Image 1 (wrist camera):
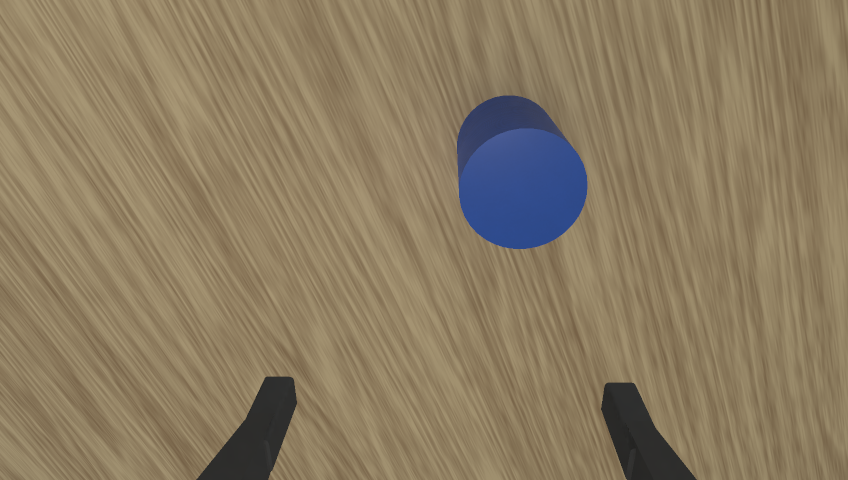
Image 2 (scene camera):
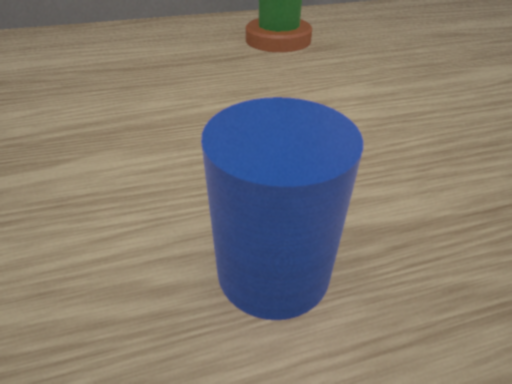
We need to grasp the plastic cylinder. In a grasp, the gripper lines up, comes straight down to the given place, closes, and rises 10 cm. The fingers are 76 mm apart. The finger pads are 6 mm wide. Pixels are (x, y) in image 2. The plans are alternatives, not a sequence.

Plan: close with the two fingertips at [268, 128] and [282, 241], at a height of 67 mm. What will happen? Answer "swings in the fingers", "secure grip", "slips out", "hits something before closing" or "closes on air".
secure grip

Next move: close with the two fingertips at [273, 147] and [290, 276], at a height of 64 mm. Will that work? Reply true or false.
false

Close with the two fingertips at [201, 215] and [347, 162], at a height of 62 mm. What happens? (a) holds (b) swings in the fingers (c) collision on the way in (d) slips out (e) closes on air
a

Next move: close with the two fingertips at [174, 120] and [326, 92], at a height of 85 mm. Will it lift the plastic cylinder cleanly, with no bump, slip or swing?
No.

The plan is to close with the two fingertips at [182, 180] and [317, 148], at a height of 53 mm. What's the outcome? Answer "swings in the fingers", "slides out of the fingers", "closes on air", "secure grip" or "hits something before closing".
slides out of the fingers

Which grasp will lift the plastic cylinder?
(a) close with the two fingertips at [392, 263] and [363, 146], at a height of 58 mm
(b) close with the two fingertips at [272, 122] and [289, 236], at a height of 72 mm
(b)
